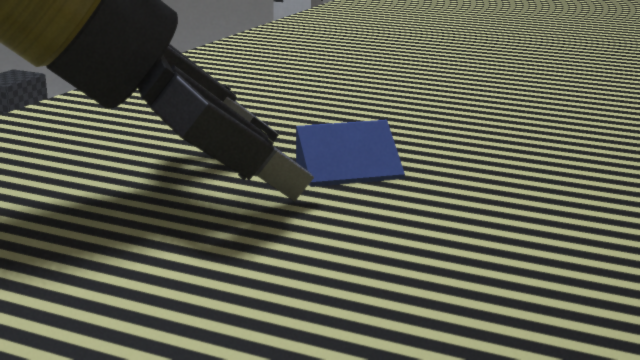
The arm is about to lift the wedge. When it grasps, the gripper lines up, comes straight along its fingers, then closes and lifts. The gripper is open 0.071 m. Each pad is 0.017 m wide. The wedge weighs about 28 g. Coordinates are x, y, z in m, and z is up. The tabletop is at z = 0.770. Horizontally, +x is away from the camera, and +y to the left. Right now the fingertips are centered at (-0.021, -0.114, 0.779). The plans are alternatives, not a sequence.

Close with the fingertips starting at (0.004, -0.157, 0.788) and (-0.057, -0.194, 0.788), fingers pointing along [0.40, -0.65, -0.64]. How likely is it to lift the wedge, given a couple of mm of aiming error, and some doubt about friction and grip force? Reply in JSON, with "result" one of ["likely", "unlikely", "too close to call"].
{"result": "unlikely"}

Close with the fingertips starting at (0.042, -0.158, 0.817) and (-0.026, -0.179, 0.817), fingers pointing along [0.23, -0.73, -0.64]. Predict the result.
The fingers miss it, and close on air.

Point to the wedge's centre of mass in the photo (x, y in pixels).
(347, 155)
